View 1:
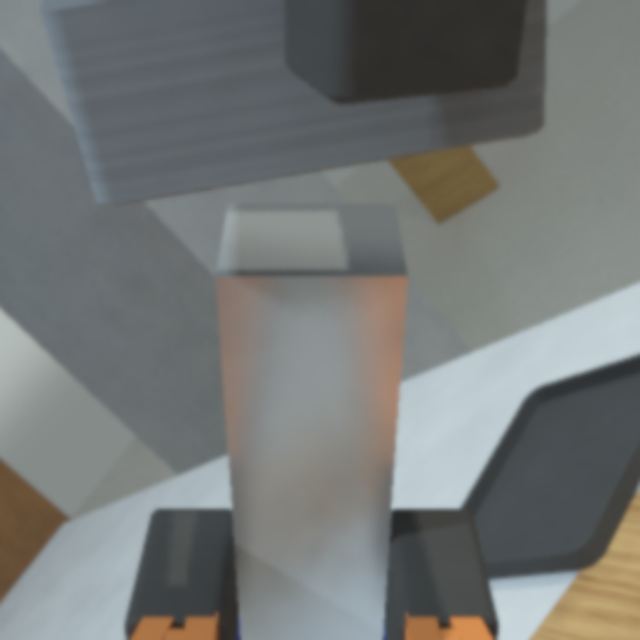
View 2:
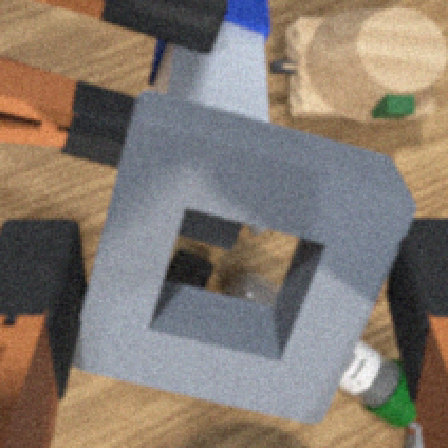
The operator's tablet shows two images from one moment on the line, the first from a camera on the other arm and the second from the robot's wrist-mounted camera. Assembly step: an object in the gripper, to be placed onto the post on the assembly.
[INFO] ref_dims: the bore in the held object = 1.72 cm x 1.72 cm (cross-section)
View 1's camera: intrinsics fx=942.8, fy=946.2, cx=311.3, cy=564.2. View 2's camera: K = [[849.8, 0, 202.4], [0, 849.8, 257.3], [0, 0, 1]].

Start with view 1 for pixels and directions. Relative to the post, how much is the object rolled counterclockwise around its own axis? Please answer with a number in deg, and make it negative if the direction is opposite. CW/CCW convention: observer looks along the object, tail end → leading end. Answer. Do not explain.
+3
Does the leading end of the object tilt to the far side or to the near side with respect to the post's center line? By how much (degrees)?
far side, 1°
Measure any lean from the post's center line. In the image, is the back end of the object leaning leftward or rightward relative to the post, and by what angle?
Leftward, 8°
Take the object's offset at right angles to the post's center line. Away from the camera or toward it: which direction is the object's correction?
Toward the camera.
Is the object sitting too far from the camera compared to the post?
Yes
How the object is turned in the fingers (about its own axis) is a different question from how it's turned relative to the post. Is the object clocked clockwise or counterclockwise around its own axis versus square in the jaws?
clockwise
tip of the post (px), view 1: x=311, y=237
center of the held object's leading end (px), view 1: x=306, y=103
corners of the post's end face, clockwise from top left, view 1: x=228, y=204, x=395, y=204, x=408, y=275, x=215, y=275
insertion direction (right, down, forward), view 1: [0.00, 0.75, 0.66]
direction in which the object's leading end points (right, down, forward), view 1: [0.14, 0.73, 0.67]
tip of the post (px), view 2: x=198, y=192
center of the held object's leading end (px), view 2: x=232, y=239
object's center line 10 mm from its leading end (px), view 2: x=234, y=275
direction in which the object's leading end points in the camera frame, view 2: [0.00, -0.47, 0.88]
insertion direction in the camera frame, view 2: [0.03, -0.59, 0.81]
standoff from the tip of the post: 9.9 mm
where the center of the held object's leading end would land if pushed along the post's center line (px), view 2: x=232, y=200
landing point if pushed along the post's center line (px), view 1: x=306, y=216
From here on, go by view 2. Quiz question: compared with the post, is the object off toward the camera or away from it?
Away from it
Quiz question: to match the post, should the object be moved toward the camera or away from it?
Toward it
